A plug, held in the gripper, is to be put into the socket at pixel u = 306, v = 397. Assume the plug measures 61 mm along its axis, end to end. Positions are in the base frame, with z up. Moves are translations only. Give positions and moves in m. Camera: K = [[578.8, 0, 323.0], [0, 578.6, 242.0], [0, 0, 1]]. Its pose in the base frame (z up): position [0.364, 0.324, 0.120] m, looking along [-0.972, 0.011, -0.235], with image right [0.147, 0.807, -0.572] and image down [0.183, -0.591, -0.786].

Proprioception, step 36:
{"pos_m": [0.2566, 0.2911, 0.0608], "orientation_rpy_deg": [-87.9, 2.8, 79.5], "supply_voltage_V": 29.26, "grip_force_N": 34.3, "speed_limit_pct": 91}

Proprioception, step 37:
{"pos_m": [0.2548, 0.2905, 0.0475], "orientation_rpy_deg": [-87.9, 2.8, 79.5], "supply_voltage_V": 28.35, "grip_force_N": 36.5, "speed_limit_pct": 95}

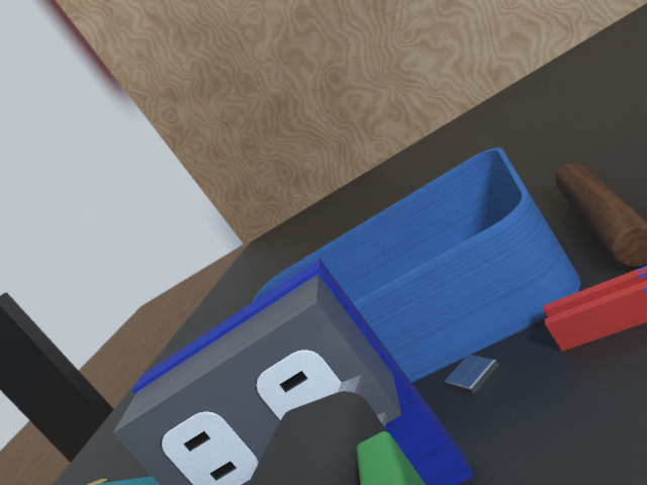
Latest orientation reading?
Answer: [-87.9, 2.8, 79.5]
